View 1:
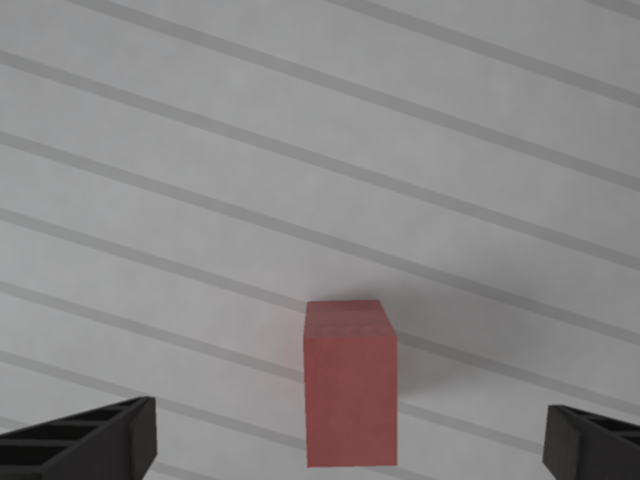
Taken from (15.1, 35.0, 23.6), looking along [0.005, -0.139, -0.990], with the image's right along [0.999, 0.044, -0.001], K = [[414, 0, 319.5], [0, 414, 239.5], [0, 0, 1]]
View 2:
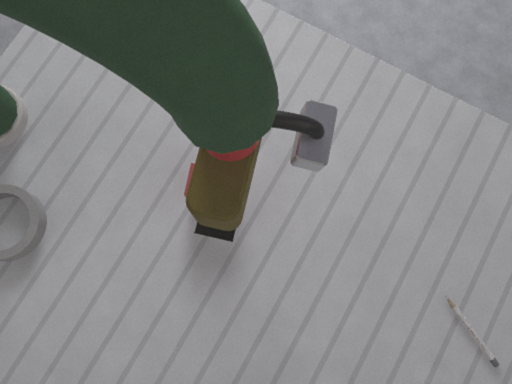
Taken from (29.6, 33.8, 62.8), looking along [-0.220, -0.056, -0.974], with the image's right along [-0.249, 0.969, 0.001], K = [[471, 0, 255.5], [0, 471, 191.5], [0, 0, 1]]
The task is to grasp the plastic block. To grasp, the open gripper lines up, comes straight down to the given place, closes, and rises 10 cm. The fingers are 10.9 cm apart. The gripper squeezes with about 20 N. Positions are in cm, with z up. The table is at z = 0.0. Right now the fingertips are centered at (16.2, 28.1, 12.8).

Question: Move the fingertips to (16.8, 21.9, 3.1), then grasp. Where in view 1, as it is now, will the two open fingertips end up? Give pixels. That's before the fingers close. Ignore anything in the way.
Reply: (240, 427) and (444, 431)

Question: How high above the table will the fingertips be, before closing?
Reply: 3.1 cm

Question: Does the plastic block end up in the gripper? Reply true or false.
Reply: true

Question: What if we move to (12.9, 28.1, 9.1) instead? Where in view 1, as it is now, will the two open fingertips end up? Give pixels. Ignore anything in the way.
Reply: (106, 363) and (401, 369)

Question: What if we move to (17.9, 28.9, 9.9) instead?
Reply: (237, 358) and (551, 365)
